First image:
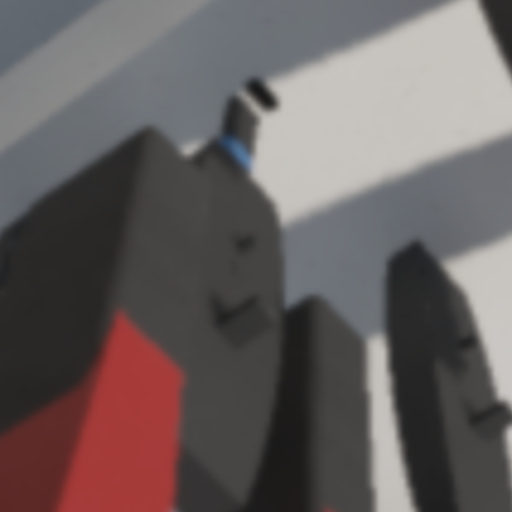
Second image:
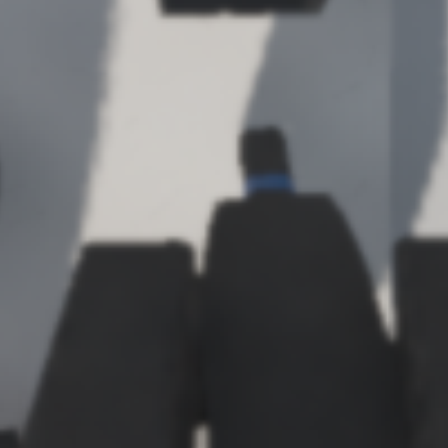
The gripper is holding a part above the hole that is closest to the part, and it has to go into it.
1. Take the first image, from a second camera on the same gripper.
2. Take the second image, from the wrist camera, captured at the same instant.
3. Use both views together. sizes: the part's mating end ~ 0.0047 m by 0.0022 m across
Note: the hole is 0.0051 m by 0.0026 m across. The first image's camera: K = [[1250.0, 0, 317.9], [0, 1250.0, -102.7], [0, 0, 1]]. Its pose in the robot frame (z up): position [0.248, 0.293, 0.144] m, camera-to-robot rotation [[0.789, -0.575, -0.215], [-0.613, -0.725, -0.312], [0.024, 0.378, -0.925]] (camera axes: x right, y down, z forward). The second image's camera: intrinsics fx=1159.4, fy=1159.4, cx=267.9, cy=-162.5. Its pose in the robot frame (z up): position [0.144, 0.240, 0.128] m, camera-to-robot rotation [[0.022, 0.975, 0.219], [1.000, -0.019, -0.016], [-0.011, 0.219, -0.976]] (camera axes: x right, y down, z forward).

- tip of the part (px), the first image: (243, 110)
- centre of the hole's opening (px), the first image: (261, 95)
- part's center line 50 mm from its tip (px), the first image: (183, 437)
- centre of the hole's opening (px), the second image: (262, 160)
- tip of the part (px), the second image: (260, 136)
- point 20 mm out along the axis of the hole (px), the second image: (258, 280)
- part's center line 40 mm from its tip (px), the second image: (303, 427)
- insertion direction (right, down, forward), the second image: [0.01, -0.22, 0.98]
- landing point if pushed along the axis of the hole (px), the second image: (260, 135)
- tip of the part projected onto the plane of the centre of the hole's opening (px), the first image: (243, 109)

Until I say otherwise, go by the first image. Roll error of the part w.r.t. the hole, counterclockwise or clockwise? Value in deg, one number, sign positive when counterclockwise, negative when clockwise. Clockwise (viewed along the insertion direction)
+0.4

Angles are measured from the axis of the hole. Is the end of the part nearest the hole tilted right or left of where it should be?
right

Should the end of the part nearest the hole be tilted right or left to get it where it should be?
left

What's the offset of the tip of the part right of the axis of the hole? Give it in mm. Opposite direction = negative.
-2.0

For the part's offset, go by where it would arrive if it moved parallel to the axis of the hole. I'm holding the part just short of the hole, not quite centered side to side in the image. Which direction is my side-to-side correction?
Rightward.

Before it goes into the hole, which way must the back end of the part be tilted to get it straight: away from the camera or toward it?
The back end must be tilted 3.7° away from the camera.

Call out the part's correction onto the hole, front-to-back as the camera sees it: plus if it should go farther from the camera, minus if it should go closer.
-1.8 mm

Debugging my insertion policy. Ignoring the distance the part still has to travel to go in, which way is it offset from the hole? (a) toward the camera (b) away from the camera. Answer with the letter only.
b

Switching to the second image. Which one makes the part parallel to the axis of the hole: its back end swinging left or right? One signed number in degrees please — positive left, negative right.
+4.9

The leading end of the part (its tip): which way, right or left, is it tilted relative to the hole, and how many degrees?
Left, 4.9°

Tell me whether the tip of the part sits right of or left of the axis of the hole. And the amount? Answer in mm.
left, 0.2 mm

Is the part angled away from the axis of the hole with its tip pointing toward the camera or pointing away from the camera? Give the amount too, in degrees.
away, 0.3°

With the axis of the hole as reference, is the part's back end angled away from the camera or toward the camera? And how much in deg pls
toward, 0.3°
